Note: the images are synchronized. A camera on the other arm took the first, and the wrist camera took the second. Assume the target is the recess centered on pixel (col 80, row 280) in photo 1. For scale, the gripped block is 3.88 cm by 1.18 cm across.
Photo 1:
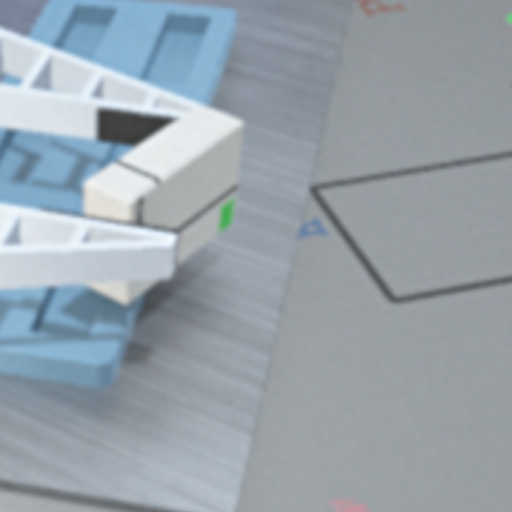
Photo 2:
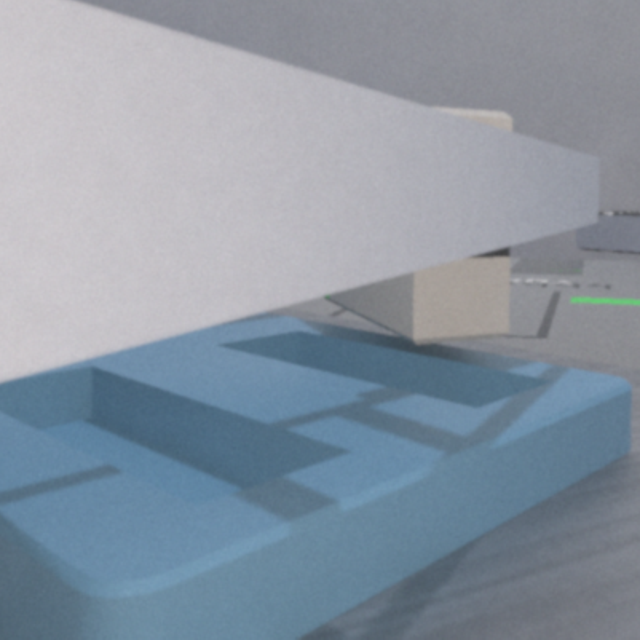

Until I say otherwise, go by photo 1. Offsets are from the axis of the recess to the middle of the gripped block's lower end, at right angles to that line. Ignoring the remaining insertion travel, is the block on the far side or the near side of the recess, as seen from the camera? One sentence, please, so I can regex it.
It is on the far side.
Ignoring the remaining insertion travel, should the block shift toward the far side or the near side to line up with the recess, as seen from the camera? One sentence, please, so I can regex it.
It should shift toward the near side.
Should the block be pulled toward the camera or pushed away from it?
pulled
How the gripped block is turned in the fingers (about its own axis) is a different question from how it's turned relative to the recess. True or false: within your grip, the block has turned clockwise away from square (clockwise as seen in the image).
True
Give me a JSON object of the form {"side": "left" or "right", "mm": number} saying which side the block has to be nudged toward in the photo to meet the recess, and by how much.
{"side": "left", "mm": 17.3}
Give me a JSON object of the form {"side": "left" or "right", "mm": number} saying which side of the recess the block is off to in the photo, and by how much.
{"side": "right", "mm": 17.3}
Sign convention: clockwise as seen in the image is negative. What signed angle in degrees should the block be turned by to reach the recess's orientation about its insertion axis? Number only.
26
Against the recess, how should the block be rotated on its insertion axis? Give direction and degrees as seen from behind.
Anticlockwise 26°
